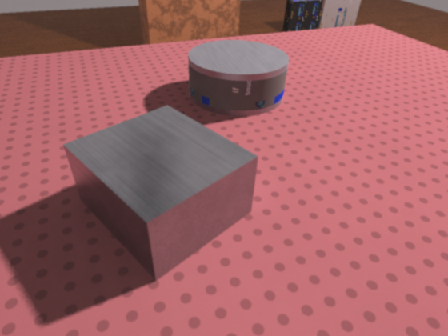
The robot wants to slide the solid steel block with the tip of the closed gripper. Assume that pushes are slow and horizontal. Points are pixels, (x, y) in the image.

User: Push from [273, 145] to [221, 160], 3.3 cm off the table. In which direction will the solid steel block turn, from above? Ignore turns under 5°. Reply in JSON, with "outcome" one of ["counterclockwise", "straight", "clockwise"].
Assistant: {"outcome": "clockwise"}

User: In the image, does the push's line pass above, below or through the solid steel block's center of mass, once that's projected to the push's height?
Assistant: Below it

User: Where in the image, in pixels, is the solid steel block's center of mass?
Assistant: [162, 179]

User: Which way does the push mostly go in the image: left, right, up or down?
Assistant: left
